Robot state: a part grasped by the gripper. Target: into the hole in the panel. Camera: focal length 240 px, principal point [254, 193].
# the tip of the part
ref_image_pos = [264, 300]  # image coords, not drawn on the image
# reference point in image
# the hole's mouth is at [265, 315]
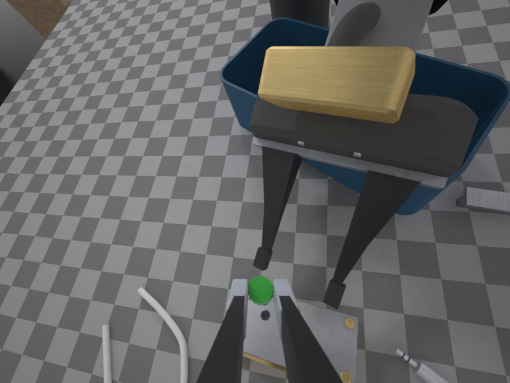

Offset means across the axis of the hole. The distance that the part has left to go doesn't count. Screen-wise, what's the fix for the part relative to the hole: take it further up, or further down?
Take it further down on the screen.

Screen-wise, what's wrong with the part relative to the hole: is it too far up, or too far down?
It's too far up on the screen.

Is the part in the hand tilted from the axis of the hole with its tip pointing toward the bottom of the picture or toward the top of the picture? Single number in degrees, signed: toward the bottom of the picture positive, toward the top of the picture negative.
-2

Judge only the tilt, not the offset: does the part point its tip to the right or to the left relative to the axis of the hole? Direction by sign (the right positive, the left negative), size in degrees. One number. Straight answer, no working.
-1
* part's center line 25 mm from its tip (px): [260, 289]
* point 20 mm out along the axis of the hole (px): [262, 308]
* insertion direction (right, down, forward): [0.15, 0.62, 0.77]
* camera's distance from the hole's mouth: 19.3 cm
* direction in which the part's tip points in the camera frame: [0.12, 0.60, 0.79]

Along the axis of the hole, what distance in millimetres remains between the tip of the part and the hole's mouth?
Unclear when looking along the axis: about 17 to 37 mm. A side view would settle it.
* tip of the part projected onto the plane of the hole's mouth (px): [269, 311]
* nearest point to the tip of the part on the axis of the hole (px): [260, 304]
